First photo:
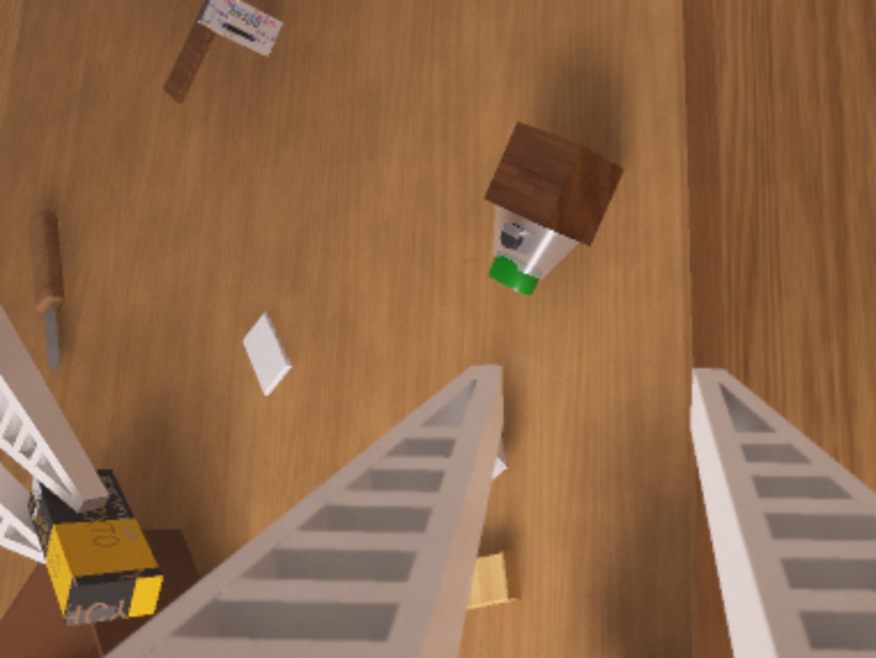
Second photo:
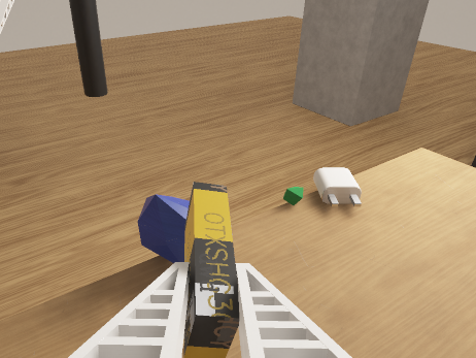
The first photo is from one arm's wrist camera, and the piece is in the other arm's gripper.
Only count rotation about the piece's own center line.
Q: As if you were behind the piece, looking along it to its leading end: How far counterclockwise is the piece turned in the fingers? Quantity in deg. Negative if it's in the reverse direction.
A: -10
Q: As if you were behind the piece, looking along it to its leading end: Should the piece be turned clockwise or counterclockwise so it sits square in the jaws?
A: Counterclockwise
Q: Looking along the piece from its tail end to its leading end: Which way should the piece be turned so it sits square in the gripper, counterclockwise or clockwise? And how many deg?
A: Counterclockwise, 10°
